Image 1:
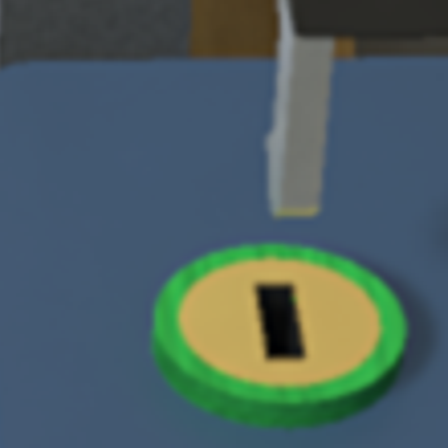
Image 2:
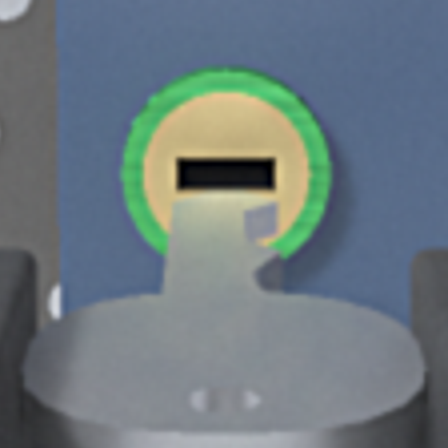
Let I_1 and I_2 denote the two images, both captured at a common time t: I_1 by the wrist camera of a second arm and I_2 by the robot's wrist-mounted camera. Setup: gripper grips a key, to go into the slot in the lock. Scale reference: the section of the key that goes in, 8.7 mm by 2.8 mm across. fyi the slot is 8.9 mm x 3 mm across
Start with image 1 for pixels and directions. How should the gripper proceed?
It's lined up and straight, so guide it straight in.

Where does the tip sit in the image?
(290, 205)

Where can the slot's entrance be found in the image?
(279, 321)

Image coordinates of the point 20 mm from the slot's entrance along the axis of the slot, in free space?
(297, 97)

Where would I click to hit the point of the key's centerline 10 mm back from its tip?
(299, 90)

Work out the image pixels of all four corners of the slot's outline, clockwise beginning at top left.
(253, 284), (293, 283), (306, 359), (265, 360)

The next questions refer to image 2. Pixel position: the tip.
(226, 208)

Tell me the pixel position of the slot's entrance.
(226, 174)

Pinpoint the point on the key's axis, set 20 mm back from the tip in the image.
(225, 284)

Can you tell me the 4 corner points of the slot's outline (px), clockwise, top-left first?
(175, 157), (276, 157), (276, 191), (175, 191)

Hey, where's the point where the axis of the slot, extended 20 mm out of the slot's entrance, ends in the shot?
(226, 240)

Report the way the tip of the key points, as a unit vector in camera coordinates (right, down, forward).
[0.01, -0.12, 0.99]

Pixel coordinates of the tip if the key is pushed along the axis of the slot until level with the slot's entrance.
(226, 175)

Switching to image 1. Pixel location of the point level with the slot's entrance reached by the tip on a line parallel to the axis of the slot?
(281, 320)
